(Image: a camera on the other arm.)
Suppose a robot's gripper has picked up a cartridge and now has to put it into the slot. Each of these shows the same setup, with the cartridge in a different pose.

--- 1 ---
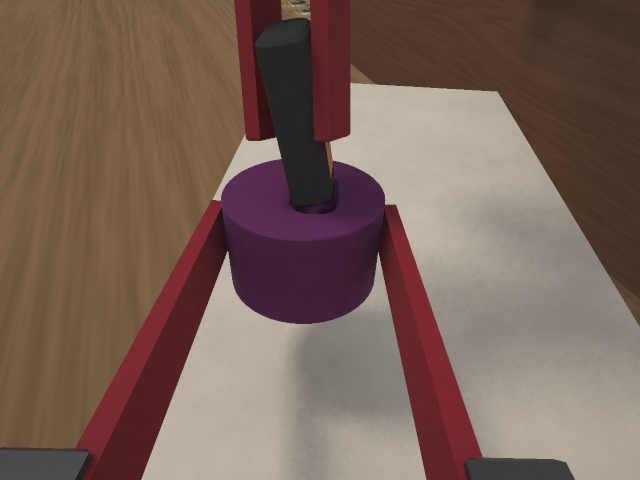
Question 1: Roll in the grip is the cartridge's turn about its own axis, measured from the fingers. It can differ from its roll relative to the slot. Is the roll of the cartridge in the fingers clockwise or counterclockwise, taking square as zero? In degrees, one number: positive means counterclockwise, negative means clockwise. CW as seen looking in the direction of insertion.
15.2
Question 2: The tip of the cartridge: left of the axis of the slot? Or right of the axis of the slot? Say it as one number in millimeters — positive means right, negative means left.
-0.3
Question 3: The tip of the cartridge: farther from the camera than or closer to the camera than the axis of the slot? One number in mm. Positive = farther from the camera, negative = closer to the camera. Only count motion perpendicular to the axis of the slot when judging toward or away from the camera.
-0.3
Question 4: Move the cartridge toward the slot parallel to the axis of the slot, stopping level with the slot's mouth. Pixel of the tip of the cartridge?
(313, 193)

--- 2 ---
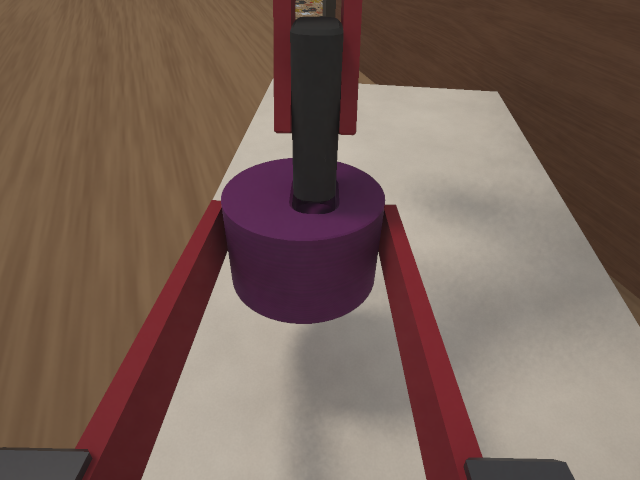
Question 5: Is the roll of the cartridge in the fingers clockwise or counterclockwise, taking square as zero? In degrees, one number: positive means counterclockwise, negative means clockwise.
0.0
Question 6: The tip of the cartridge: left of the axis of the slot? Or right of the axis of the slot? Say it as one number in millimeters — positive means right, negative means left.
0.0
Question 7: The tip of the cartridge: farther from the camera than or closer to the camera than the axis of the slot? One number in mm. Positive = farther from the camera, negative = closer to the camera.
0.0
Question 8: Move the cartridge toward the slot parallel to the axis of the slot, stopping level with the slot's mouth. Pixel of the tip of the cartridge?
(314, 192)

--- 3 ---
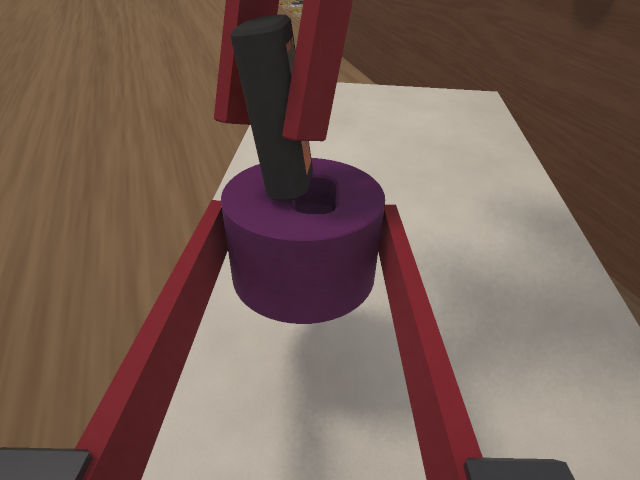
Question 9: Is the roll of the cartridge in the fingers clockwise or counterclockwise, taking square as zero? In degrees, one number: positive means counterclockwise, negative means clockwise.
22.7
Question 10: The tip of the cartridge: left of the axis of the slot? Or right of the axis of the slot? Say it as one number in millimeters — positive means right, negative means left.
-7.3
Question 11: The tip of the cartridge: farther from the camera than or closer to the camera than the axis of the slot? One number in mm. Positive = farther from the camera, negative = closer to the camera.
0.7
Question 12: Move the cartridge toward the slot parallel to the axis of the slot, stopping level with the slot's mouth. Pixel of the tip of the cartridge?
(291, 191)

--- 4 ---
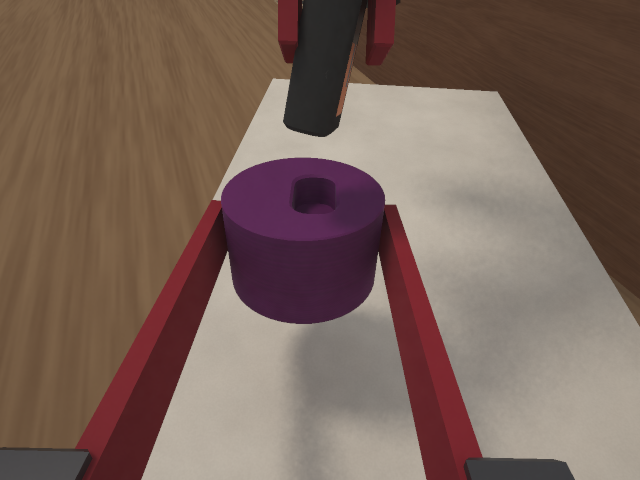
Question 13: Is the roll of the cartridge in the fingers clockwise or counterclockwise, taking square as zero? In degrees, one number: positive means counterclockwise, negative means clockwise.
-10.5
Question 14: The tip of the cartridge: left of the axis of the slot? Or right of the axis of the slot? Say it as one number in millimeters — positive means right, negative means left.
-1.1
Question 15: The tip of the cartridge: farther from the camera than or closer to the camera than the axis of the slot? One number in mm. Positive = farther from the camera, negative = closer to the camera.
-7.2
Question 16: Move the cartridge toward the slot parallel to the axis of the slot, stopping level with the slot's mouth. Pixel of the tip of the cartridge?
(310, 204)

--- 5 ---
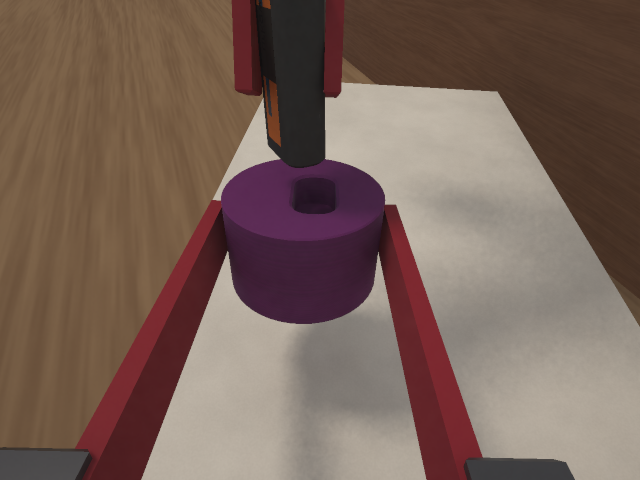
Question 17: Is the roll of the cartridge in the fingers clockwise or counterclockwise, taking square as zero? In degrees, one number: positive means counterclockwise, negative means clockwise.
26.4
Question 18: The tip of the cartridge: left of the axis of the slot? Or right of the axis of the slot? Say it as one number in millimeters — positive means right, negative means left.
-5.8
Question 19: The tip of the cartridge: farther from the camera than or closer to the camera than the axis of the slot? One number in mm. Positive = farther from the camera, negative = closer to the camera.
1.7
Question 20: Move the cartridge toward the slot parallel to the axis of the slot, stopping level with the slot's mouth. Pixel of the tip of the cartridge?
(296, 189)

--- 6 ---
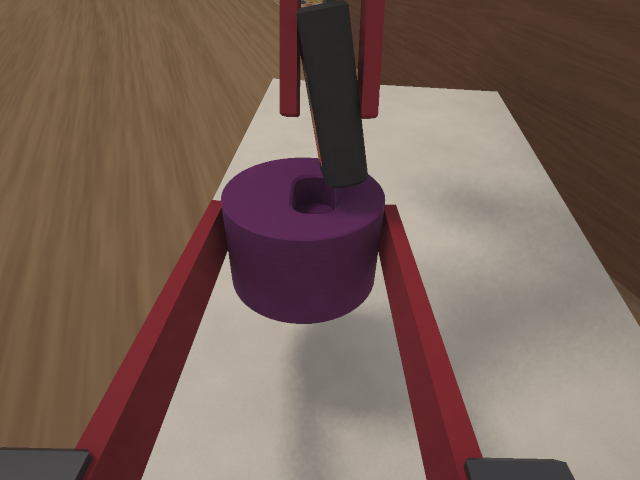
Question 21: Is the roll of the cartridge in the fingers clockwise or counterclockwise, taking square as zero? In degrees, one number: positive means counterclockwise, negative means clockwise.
7.1
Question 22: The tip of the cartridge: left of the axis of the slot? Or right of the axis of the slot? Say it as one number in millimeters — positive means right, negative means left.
8.7
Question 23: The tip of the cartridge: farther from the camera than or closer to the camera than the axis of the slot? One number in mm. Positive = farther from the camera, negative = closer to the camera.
-0.5
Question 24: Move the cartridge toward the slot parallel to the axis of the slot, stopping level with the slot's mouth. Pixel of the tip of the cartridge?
(342, 194)

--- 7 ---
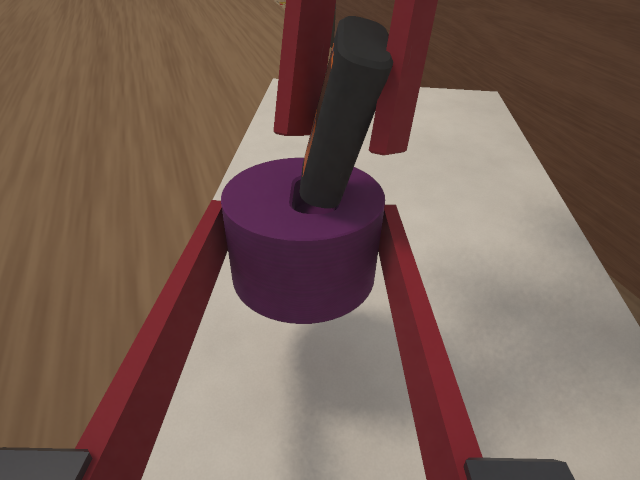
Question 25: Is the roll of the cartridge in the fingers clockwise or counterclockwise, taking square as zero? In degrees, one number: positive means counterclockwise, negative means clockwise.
27.0
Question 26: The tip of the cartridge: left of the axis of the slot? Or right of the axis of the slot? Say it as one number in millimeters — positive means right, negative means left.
1.8
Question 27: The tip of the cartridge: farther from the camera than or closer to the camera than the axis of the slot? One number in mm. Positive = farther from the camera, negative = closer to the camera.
-1.0
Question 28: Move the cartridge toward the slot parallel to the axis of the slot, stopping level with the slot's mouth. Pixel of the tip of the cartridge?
(320, 194)

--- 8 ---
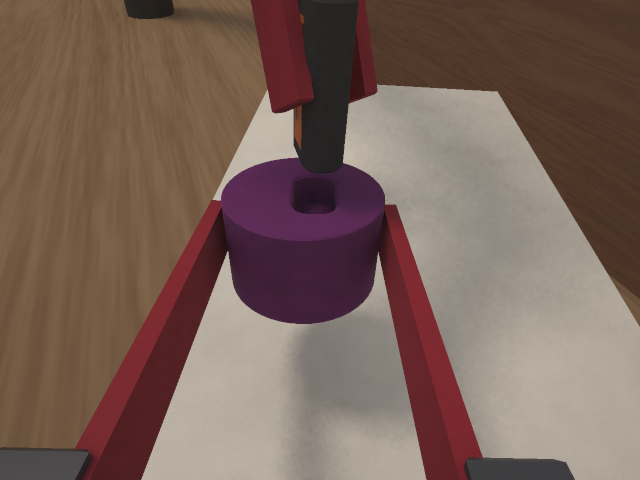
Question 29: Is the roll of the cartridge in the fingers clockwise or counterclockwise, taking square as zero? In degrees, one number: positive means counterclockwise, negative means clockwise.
-16.9
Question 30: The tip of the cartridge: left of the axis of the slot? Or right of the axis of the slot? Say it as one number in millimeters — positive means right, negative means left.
0.6
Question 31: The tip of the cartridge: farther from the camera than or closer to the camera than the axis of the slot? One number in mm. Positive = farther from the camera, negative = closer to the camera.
6.3
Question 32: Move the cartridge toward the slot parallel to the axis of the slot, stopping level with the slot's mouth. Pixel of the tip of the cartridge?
(316, 183)
